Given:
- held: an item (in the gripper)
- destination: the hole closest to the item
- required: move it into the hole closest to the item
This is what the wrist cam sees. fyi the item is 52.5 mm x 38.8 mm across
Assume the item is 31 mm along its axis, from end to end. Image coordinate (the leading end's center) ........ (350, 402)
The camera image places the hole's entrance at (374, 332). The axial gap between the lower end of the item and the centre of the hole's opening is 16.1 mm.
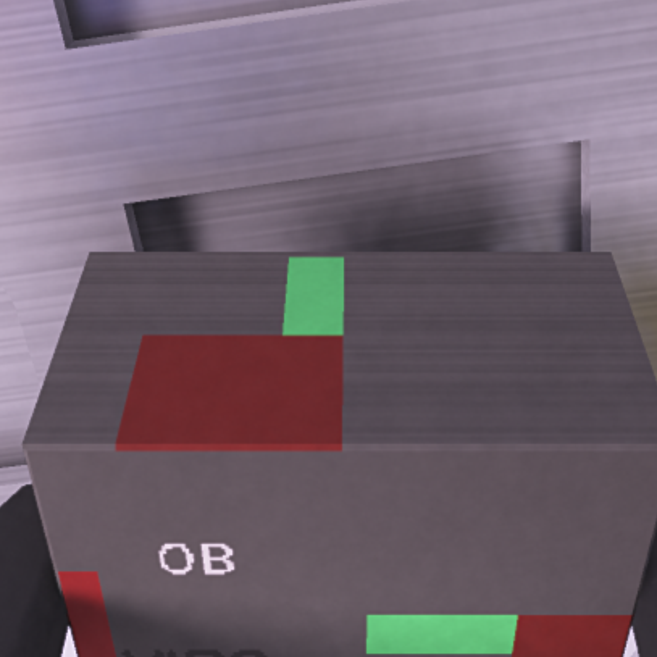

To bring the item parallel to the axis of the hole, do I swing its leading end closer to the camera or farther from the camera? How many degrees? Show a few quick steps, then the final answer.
If it were straight, the item would be seen about 28° from end-on
It's seen about 37° from end-on
Its back end leans 37 - 28 = 9° farther from the camera, so its leading end points closer to the camera
Final answer: farther, 9°

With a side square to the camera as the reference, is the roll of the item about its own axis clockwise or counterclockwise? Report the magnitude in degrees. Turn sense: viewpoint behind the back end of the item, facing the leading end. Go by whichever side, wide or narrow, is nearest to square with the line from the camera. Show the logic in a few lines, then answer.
Across its leading end, its midline runs from (117, 402) to (582, 402)
Square to the camera, that would run from (117, 402) to (582, 402)
So it's rolled about 0°
Final answer: 0°

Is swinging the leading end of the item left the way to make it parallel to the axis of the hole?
yes

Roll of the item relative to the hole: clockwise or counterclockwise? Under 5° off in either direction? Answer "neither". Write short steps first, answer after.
Across its leading end, its midline runs from (117, 402) to (582, 402)
Matched to the hole, that would run from (123, 425) to (585, 379)
So it's rolled about 7° clockwise
Final answer: clockwise

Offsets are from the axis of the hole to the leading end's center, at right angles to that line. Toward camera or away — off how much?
0.9 mm away from the camera.

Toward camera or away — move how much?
0.9 mm toward the camera.
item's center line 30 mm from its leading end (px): (350, 600)
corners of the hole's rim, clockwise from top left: (123, 203), (590, 139), (592, 442), (193, 494)
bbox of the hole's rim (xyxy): [123, 139, 592, 494]
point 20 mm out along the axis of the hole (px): (385, 408)
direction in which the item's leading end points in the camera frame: [0.00, -0.67, 0.74]
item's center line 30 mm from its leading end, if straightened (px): (364, 560)
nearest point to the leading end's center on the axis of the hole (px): (383, 391)
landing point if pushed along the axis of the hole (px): (345, 342)
